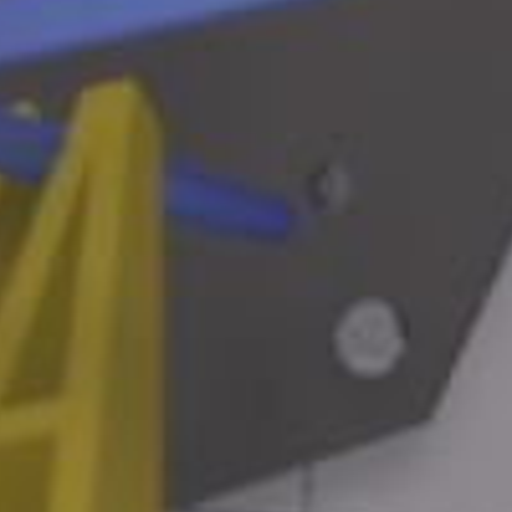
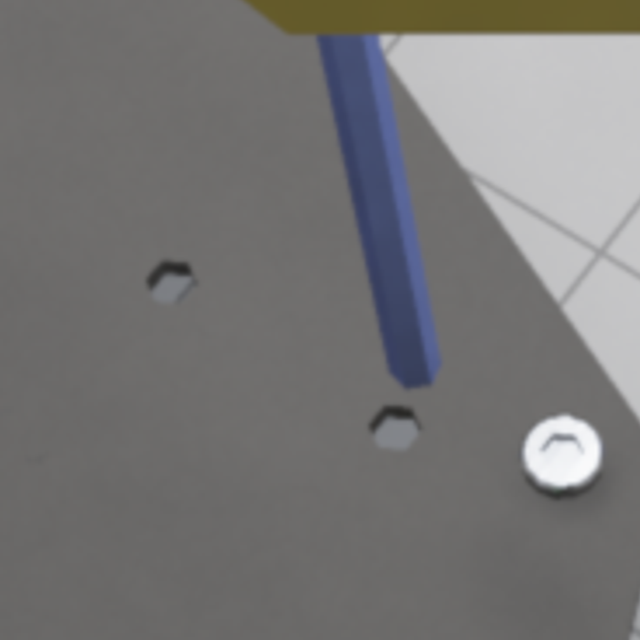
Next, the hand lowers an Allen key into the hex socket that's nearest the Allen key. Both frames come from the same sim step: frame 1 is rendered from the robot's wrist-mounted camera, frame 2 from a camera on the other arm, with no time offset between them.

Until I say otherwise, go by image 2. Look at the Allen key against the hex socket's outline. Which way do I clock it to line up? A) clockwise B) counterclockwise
A

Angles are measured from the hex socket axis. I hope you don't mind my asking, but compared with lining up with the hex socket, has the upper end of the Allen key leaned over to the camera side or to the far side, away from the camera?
Far side

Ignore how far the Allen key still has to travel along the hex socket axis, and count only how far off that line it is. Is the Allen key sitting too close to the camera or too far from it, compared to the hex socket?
Too close

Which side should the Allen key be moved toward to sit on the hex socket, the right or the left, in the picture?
left

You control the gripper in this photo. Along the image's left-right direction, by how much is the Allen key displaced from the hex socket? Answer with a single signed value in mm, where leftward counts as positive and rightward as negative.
-2.1 mm

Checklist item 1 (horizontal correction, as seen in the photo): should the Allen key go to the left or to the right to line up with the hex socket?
Left

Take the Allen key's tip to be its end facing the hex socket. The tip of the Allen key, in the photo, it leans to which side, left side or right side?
right
